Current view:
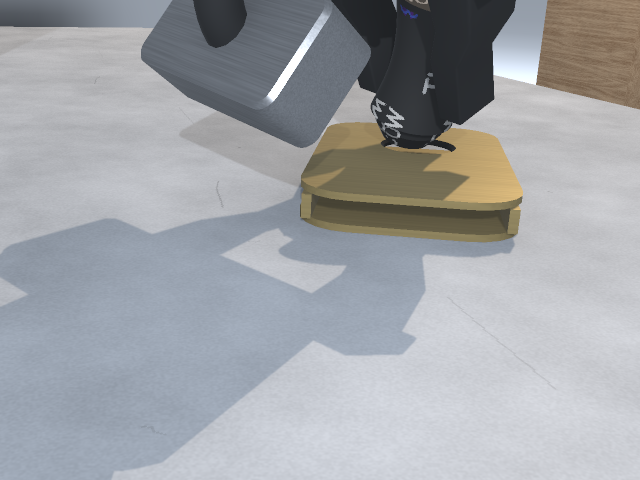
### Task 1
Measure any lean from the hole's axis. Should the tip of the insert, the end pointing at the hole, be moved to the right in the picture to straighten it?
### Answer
Yes

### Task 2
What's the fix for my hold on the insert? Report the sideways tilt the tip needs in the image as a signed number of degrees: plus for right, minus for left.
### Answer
9°

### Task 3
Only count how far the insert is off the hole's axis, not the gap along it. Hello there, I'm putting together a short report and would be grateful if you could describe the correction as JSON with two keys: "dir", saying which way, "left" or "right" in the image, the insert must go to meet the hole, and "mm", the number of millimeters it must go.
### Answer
{"dir": "right", "mm": 4.9}

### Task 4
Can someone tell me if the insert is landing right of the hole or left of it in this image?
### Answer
It's landing left of it.

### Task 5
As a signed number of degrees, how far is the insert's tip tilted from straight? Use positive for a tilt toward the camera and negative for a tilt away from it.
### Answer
-17°

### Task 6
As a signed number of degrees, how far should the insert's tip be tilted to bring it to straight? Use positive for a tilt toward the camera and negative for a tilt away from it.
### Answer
+17°
